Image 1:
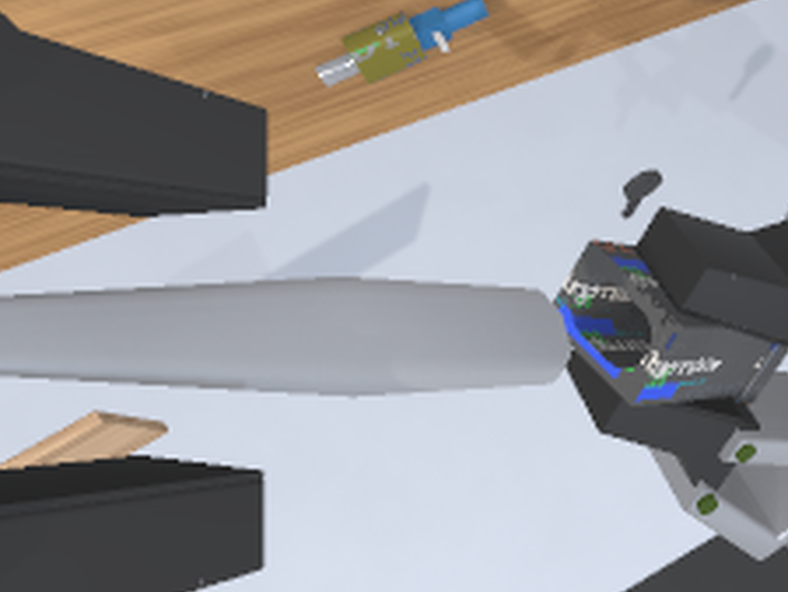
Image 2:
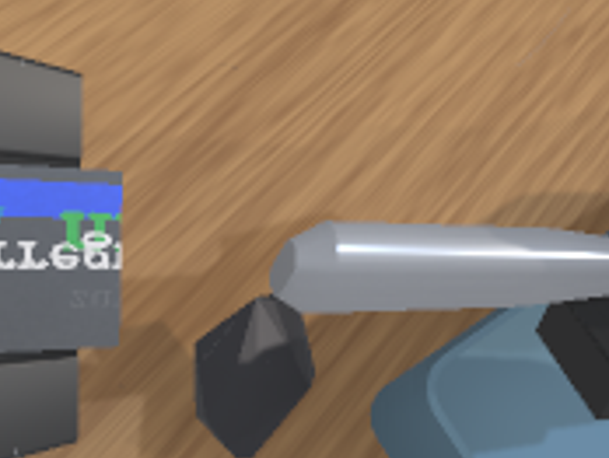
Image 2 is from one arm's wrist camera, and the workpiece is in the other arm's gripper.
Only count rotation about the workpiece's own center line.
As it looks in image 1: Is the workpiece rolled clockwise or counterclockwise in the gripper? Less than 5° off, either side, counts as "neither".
counterclockwise
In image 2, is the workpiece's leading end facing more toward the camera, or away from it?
toward
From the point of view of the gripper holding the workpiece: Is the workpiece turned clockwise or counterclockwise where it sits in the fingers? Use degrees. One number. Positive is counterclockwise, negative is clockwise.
+20
